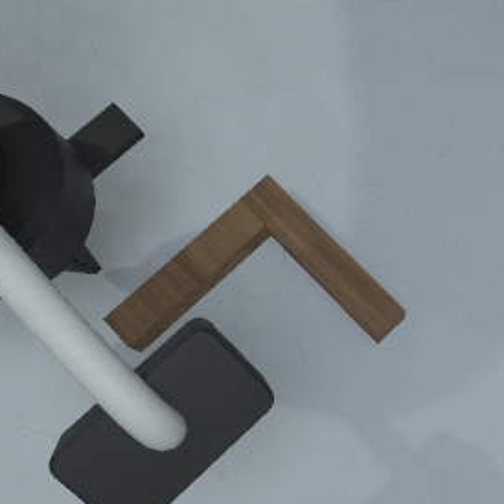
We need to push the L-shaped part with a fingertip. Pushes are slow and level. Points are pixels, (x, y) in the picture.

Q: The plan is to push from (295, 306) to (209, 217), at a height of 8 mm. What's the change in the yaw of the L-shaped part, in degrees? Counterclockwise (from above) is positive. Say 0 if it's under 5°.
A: 0
